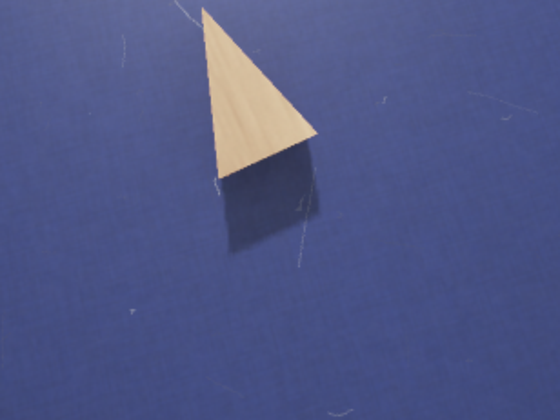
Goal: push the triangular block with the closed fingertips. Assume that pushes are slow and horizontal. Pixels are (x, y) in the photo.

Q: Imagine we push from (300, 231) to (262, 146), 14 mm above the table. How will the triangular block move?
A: It slides along with almost no turn.
